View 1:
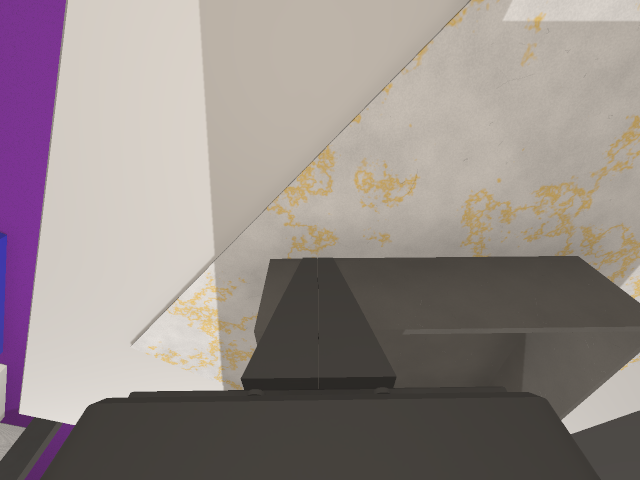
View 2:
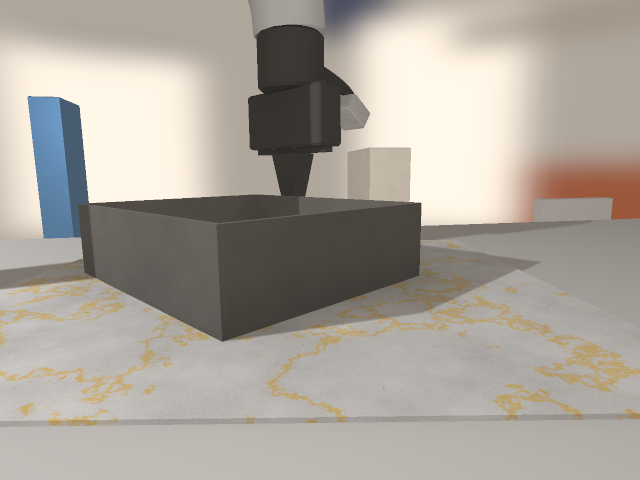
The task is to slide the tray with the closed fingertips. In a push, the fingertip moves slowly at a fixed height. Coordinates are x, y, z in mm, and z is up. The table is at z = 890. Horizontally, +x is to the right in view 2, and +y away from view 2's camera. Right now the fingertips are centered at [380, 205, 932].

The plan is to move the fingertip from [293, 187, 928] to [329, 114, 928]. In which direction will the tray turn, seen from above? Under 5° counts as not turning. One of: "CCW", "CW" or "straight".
straight
